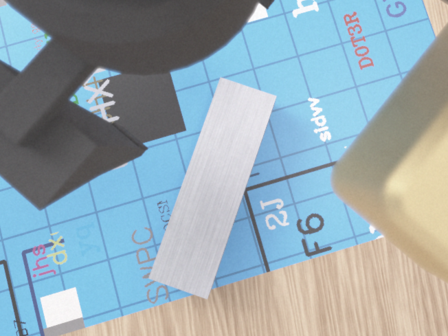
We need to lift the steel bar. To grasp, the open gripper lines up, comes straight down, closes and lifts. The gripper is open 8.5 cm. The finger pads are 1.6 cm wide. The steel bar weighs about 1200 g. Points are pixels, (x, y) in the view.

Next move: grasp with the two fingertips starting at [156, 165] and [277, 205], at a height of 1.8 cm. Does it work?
Yes.
